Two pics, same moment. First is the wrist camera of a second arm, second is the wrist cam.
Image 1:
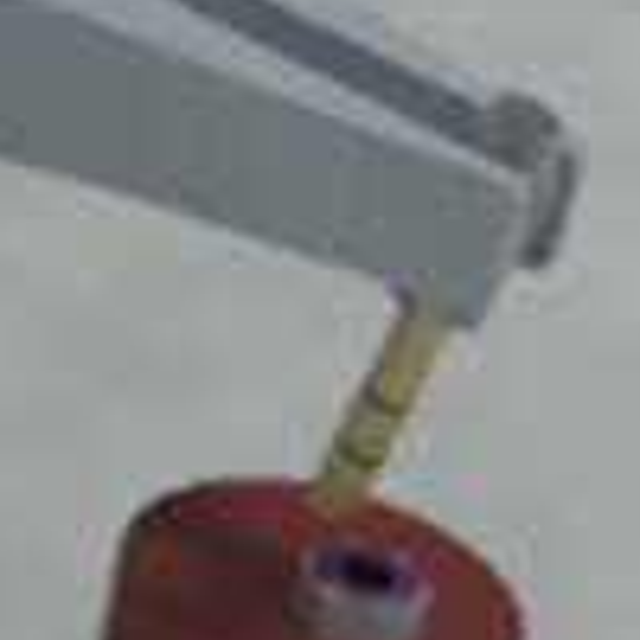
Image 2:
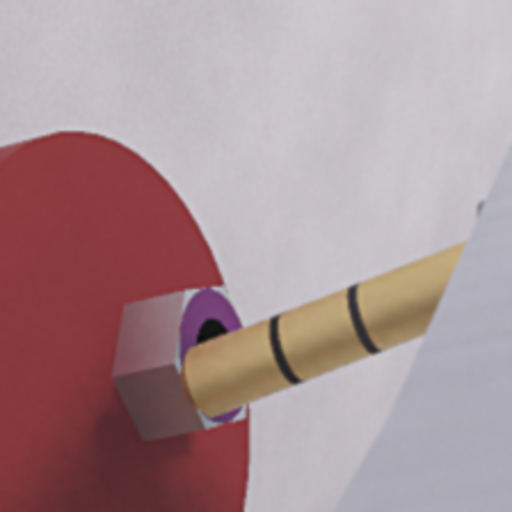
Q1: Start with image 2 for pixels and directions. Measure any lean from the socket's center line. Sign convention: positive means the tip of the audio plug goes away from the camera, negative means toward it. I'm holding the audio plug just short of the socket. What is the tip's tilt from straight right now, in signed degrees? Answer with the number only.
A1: -7

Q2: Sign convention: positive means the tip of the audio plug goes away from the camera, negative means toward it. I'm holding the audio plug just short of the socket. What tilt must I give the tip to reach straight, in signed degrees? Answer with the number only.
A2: 7

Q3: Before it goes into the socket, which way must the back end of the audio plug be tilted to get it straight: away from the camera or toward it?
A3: The back end must be tilted 7° toward the camera.

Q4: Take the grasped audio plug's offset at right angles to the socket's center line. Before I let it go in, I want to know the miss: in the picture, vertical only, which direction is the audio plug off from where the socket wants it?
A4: Down

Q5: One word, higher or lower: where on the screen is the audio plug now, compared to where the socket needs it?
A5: lower

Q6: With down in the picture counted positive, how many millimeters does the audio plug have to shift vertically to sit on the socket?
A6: -2.3 mm

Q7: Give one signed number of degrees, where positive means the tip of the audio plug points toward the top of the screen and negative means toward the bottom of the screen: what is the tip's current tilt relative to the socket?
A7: -9

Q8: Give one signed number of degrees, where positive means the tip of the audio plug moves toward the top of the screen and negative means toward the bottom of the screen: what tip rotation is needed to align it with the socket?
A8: 9

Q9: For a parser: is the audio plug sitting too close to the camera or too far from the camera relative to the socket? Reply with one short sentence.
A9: It is too close to the camera.

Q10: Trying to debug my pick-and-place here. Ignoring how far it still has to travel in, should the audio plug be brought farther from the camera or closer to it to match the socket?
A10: Farther

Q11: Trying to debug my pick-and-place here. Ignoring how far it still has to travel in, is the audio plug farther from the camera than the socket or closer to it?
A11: Closer
